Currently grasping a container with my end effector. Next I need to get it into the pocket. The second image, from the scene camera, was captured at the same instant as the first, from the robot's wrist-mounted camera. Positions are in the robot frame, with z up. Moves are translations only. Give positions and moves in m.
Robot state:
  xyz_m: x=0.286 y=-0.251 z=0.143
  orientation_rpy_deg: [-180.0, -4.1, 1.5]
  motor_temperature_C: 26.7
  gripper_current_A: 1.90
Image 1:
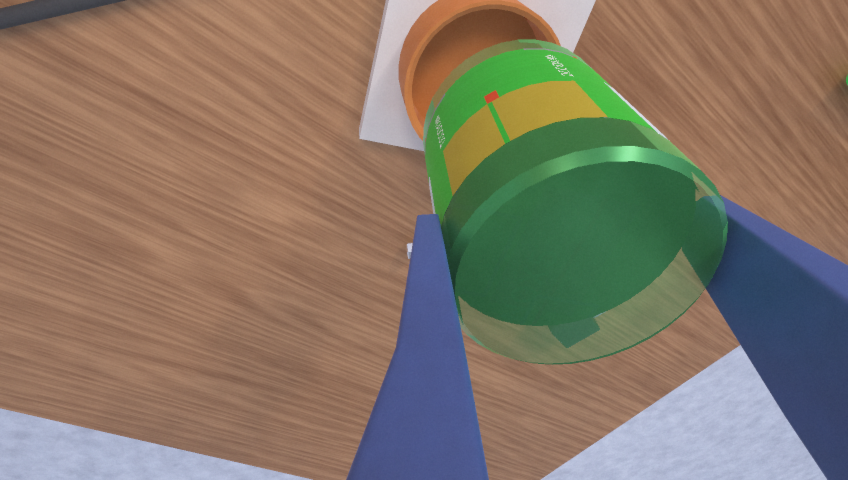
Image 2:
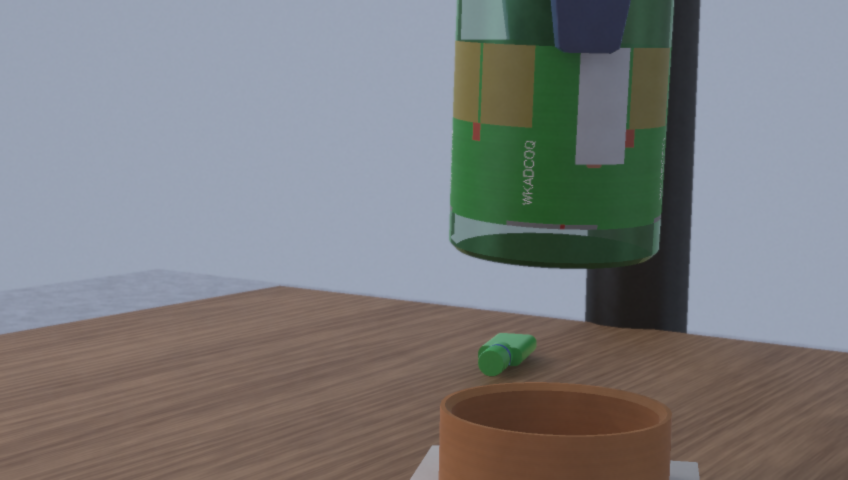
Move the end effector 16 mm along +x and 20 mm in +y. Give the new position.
x=0.302 y=-0.231 z=0.143
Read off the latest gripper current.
1.90 A
